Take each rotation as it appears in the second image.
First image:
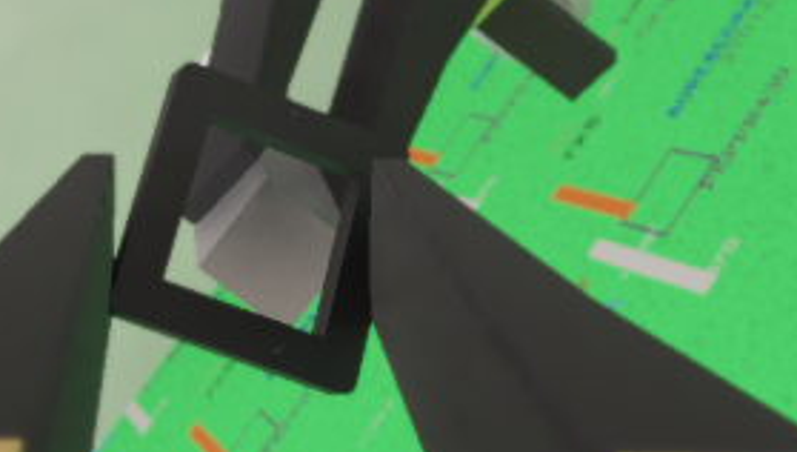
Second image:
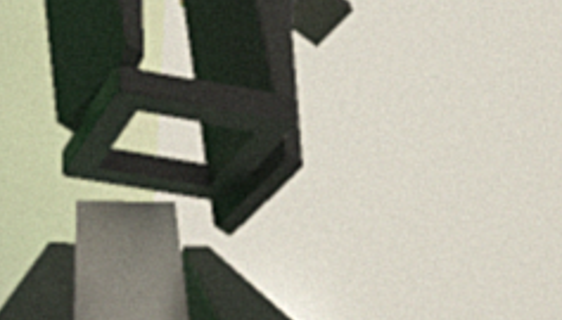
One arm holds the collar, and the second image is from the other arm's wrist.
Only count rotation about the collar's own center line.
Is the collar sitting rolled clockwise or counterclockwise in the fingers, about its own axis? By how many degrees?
16° counterclockwise
